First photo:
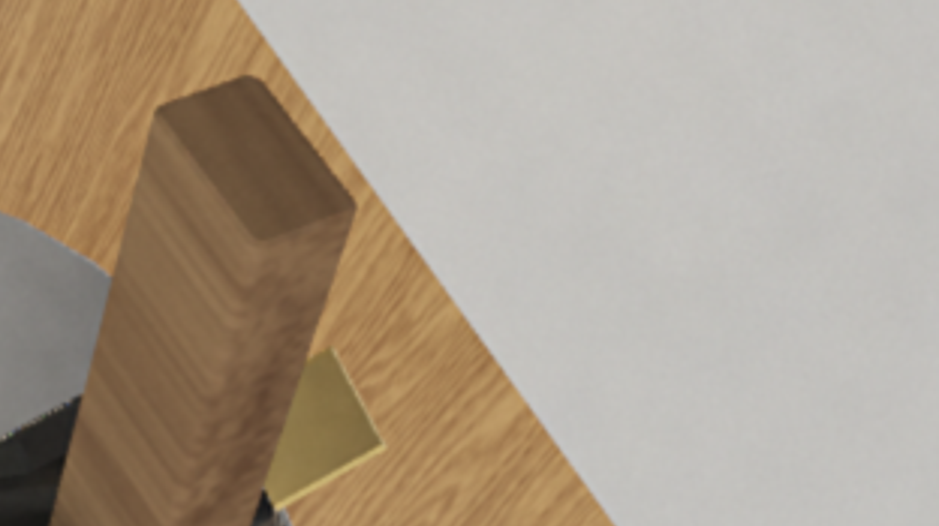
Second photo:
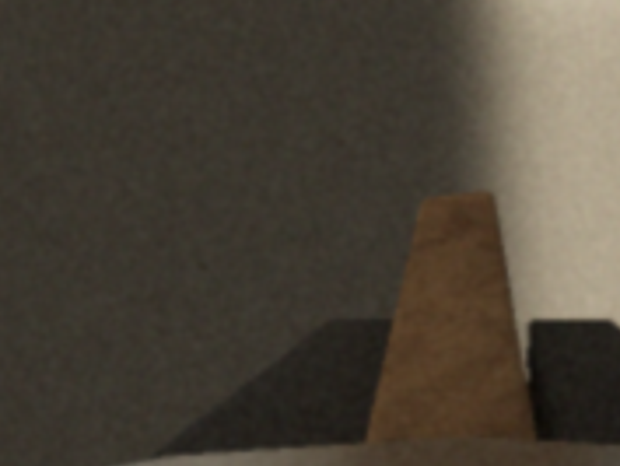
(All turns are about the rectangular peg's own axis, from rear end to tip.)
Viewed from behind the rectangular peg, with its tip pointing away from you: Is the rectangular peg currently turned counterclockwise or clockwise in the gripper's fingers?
Counterclockwise
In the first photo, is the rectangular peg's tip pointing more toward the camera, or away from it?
Toward
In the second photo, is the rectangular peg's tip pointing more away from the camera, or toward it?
Away
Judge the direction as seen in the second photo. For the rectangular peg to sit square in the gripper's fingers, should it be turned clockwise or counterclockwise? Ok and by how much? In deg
8 deg clockwise
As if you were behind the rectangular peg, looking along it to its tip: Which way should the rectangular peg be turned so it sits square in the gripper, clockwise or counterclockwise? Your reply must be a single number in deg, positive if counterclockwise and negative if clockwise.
-8
